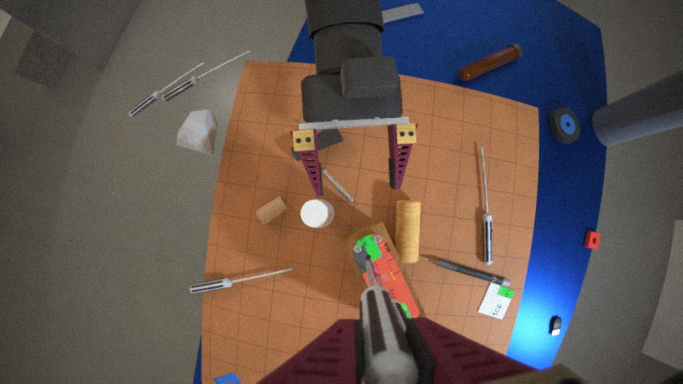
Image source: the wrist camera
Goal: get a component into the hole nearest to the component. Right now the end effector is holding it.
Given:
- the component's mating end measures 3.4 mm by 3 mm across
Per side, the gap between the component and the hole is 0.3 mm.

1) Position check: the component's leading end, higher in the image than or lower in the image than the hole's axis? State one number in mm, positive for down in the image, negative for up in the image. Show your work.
Leading end at (367, 262), hole at (368, 256)
Gap along the axis ≈ 25.6 mm
Pushed straight in, it lands at (366, 257)
Its miss has a component of 0.1 px down in the image
Scale that way ≈ 1.26 px/mm
Offset = 0.1 / 1.26 = 0.1 mm
=> 0.1
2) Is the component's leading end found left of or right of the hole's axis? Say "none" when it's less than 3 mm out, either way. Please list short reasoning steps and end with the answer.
Leading end at (367, 262), hole at (368, 256)
Gap along the axis ≈ 25.6 mm
Pushed straight in, it lands at (366, 257)
Its miss has a component of 2.2 px left
Scale that way ≈ 1.28 px/mm
Offset = 2.2 / 1.28 = 1.7 mm
=> none
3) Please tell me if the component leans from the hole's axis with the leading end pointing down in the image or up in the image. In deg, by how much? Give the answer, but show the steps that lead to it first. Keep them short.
Leading end at (367, 262)
50 mm back along its center line: (371, 278)
If it were straight, that would be at (372, 278)
The difference has a component of 0.8 px down in the image
At about 1.84 px/mm, that's 0.8 / 1.84 = 0.4 mm
Its tail end leans asin(0.4 / 50) = 0° that way
=> 0°
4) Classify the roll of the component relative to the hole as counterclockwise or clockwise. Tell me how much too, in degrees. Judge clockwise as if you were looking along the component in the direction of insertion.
Can't tell exactly from this view: probably between 51° clockwise and 3° counterclockwise. A closer look or another angle would help.
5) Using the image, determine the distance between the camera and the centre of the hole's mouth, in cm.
22.9 cm
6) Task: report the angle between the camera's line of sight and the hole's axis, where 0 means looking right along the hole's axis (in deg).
9
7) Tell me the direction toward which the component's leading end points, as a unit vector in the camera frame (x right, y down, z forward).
[0.05, 0.07, 1.00]
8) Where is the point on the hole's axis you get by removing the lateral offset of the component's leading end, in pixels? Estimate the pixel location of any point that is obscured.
(370, 262)
